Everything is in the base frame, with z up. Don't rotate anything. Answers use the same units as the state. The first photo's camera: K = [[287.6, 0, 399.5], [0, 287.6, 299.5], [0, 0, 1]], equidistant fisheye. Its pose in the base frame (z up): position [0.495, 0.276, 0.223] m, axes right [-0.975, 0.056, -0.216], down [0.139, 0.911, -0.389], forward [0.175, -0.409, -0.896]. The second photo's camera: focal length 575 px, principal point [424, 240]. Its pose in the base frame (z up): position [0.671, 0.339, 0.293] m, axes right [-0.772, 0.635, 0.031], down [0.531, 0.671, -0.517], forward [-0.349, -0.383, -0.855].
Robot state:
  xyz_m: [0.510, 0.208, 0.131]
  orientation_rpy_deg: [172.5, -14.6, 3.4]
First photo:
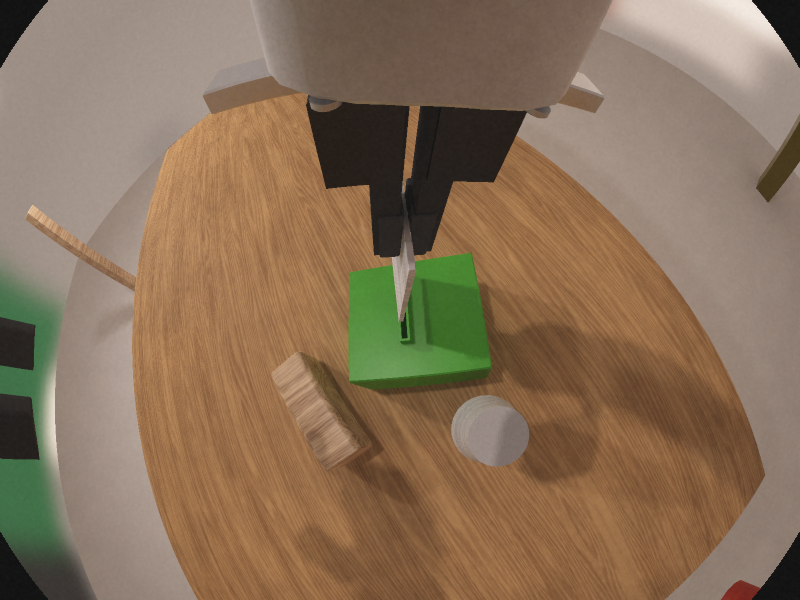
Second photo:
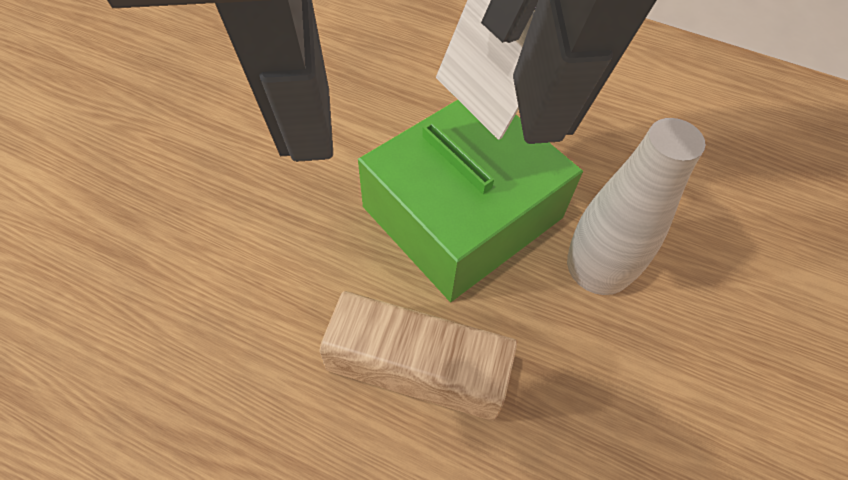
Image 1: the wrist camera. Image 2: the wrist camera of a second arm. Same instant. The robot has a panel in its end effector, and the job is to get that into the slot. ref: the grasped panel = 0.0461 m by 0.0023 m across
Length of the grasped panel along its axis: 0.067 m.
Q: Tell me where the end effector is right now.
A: [0.510, 0.208, 0.131]
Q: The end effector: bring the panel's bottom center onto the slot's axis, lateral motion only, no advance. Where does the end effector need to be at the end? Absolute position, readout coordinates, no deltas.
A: [0.513, 0.208, 0.131]
